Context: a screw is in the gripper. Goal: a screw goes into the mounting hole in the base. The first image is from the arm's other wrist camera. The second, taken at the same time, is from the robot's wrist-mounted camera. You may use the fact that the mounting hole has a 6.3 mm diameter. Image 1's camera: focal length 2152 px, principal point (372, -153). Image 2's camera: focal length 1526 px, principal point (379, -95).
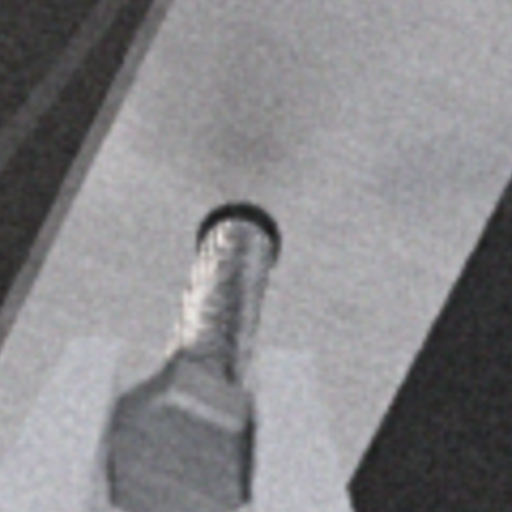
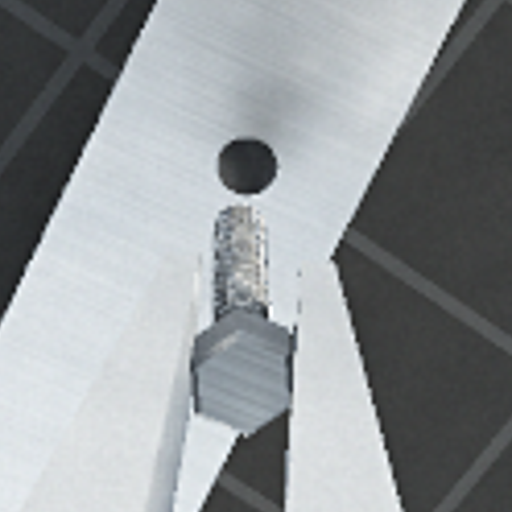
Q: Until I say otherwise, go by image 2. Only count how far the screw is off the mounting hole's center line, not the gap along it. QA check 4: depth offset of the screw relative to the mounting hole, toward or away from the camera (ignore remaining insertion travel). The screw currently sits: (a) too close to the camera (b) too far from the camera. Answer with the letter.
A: b
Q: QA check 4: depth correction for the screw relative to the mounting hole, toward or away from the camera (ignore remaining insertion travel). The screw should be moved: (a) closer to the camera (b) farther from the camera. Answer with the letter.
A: a
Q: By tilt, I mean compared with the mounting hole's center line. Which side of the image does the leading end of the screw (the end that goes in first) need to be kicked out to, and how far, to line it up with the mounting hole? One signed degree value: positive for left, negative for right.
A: -4.1°
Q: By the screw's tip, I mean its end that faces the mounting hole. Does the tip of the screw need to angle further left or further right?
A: Further right
